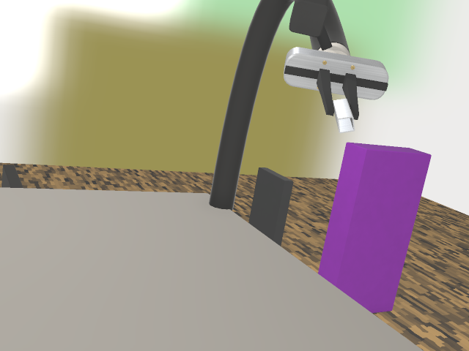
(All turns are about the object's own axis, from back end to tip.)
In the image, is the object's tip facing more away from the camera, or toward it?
Toward

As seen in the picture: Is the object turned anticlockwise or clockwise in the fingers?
Anticlockwise

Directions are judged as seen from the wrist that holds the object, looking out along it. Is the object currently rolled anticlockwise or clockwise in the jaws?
Clockwise
